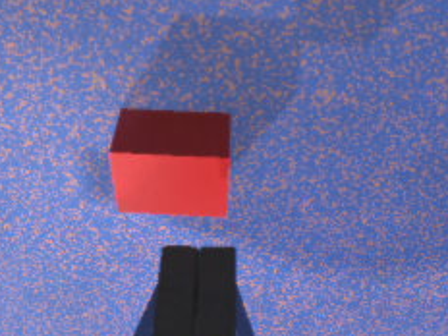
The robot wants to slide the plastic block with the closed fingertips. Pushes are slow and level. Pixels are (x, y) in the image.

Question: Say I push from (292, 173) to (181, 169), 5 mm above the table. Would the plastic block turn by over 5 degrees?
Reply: Yes
